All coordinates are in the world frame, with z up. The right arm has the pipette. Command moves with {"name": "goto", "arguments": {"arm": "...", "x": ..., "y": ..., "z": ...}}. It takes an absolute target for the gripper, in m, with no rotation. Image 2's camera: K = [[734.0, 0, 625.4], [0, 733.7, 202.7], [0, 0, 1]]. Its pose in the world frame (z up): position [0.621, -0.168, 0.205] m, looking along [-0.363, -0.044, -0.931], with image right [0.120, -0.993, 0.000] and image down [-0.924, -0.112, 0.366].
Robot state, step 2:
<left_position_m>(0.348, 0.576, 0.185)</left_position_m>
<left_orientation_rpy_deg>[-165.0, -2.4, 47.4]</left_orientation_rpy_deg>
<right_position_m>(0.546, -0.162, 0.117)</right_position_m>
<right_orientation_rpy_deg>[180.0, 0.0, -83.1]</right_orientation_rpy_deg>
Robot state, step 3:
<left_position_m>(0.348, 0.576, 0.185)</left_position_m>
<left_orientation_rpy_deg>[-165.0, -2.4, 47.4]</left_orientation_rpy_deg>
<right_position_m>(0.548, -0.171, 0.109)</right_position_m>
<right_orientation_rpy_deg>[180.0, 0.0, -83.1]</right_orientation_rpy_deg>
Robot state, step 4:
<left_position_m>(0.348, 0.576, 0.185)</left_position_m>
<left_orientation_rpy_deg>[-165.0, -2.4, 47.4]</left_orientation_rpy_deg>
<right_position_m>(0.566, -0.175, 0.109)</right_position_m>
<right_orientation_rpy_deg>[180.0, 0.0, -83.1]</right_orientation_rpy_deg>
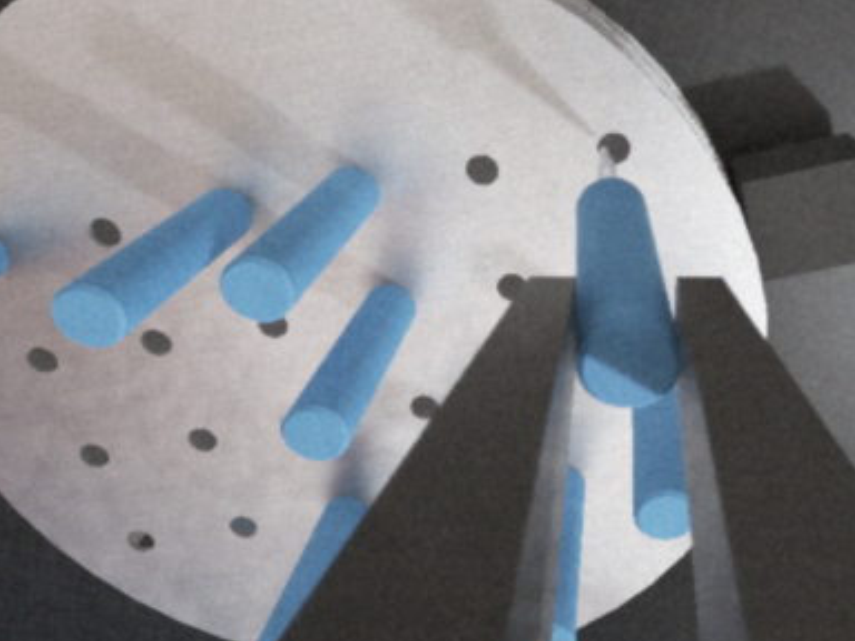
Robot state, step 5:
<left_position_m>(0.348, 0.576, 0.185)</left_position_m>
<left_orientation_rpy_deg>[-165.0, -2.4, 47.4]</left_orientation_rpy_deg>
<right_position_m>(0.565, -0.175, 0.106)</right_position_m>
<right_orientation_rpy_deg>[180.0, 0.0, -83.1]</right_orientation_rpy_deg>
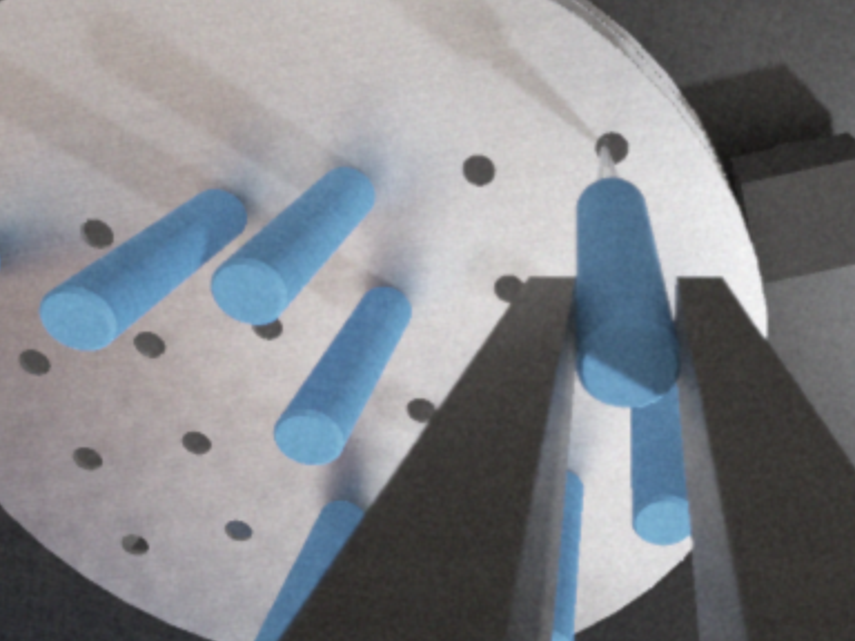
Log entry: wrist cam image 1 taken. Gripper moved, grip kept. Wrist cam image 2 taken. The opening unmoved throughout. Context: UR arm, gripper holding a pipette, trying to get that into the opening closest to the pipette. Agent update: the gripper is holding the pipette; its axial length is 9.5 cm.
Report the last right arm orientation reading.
[180.0, 0.0, -83.1]
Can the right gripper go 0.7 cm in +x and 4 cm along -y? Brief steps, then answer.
Now at (0.565, -0.175, 0.106)
Move by (0.007, -0.040, 0.000)
x: 0.565 + 0.007 = 0.572
y: -0.175 - 0.040 = -0.215
z: 0.106 + 0.000 = 0.106
Answer: {"name": "goto", "arguments": {"arm": "right", "x": 0.572, "y": -0.215, "z": 0.106}}
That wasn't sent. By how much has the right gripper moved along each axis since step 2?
(0.019, -0.013, -0.011)
